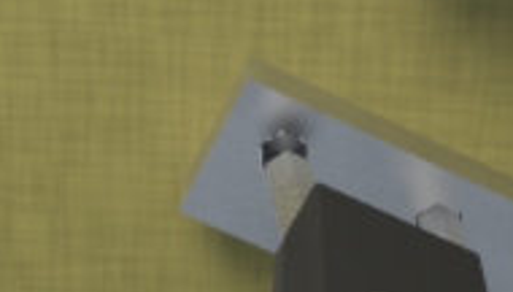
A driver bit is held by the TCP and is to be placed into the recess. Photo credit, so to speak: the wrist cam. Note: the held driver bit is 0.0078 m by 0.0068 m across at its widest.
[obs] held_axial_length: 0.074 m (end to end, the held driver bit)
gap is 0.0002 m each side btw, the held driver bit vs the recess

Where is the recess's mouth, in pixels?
(284, 156)
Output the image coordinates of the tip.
(288, 173)
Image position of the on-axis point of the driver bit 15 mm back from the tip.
(297, 204)
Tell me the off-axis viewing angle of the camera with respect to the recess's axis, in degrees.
24°
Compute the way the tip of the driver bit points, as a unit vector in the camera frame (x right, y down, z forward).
[-0.12, -0.30, 0.95]
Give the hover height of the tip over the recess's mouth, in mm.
8 mm
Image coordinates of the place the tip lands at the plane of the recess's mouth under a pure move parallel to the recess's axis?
(287, 152)
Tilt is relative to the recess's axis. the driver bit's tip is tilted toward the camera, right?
no
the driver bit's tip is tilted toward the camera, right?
no
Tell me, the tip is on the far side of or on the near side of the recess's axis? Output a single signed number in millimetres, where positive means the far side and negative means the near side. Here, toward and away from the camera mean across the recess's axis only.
-1
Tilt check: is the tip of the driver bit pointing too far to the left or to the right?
left
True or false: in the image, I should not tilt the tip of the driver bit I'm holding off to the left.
True
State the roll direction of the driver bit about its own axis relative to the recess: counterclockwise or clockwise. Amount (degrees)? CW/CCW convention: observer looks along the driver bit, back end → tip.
0°
